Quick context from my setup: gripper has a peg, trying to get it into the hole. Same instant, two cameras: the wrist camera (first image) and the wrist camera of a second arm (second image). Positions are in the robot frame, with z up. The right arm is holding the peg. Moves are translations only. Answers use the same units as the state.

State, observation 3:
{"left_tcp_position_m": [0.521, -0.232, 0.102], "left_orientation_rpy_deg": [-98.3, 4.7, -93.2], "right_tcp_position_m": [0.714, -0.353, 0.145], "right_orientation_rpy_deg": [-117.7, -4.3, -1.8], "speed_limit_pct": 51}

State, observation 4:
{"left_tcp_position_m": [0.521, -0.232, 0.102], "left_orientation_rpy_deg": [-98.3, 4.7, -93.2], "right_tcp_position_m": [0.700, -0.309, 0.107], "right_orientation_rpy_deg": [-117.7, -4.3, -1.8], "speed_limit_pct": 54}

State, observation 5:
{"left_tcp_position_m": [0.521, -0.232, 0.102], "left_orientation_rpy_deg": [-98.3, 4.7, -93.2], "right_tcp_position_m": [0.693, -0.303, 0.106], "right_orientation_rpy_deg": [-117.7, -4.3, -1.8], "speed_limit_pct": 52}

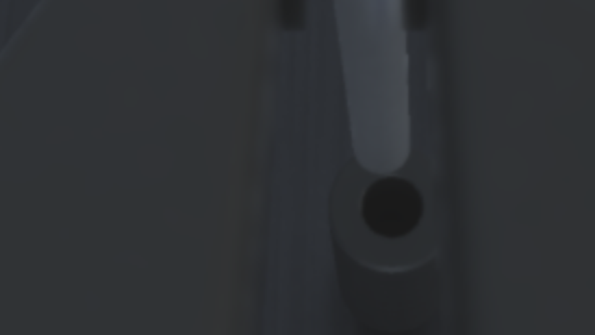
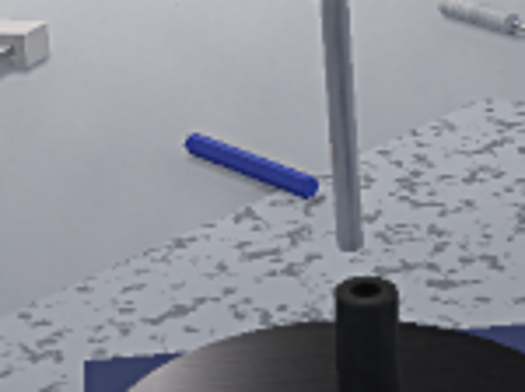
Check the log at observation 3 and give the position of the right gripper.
[0.714, -0.353, 0.145]
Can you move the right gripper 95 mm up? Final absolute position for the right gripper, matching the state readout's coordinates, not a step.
[0.693, -0.303, 0.201]
